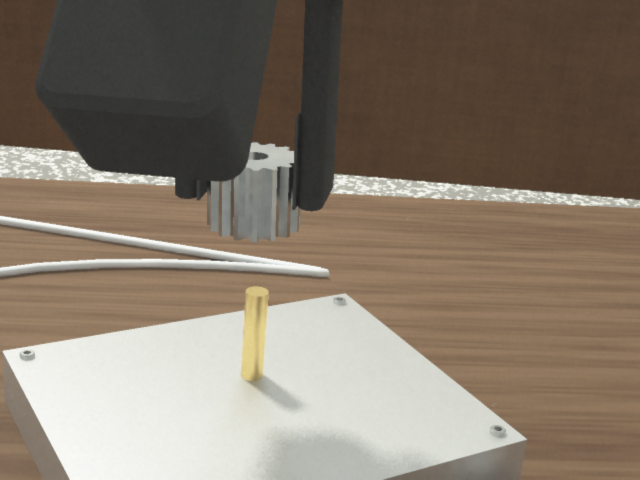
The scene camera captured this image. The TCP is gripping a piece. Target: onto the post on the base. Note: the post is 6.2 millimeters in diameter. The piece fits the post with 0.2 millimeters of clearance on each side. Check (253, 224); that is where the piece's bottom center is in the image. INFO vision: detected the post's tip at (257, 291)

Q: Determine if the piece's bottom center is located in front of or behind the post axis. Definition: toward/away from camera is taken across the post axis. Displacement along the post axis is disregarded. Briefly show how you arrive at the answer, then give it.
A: Bottom at (253, 224), post at (257, 291)
Gap along the axis ≈ 23.0 mm
Pushed straight on, it lands at (248, 306)
Its miss has a component of 15.7 px toward the viewer
Scale that way ≈ 1.64 px/mm
Offset = 15.7 / 1.64 = 9.6 mm
Final answer: in front

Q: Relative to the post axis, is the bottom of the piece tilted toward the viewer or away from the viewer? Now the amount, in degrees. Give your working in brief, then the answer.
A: If it were straight, the piece would be seen about 69° from end-on
It's seen about 69° from end-on
Its tail end leans 69 - 69 = 0°
Final answer: 0 degrees

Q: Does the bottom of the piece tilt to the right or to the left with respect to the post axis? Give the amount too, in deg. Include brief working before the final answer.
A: Bottom at (253, 224)
10 mm back along its center line: (254, 187)
If it were straight, that would be at (256, 187)
The difference has a component of 1.5 px to the left
At about 4.04 px/mm, that's 1.5 / 4.04 = 0.4 mm
Its tail end leans asin(0.4 / 10) = 2° that way, so its bottom points to the right
Final answer: 2 degrees right
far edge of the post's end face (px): (257, 286)
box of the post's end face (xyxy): [245, 286, 268, 296]
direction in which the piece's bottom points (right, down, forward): [-0.04, 0.93, 0.37]
